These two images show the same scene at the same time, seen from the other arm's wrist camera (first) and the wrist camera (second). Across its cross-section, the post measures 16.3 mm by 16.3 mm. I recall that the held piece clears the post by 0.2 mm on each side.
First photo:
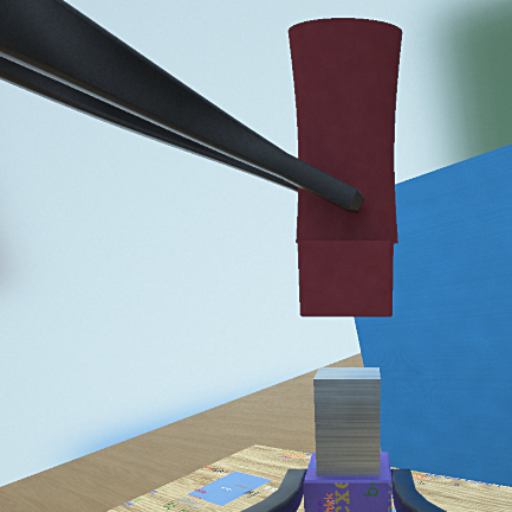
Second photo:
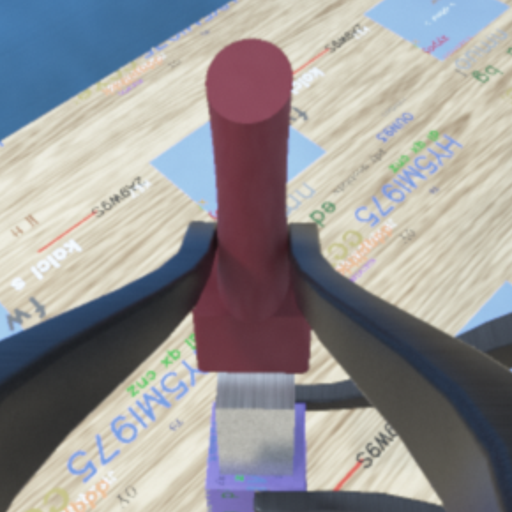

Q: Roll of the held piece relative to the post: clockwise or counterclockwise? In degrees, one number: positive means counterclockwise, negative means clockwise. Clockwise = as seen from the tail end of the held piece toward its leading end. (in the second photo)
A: 0
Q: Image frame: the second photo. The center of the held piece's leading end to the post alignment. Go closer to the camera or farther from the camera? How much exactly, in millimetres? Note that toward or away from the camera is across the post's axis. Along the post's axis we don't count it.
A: 0.0 mm
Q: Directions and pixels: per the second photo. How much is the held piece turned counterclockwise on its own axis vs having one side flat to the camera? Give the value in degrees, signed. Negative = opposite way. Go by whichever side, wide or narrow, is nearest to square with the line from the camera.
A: -3
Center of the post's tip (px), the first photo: [348, 372]
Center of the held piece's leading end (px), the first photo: [347, 313]
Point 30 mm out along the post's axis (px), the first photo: [346, 248]
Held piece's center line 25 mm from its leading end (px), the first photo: [346, 203]
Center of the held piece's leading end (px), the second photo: [254, 329]
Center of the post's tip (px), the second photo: [256, 375]
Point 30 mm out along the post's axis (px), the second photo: [253, 276]
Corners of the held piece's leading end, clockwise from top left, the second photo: [205, 289], [307, 290], [310, 375], [196, 373]
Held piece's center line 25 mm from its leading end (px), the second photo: [252, 238]
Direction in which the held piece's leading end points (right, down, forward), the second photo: [0.01, 0.78, 0.62]
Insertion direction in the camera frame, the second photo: [0.01, 0.78, 0.62]
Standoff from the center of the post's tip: 14.8 mm
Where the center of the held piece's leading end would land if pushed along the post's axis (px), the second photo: [255, 375]
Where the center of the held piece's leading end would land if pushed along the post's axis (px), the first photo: [348, 372]
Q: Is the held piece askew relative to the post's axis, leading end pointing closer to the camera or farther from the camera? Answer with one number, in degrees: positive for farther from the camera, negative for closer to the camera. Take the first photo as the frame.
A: 0
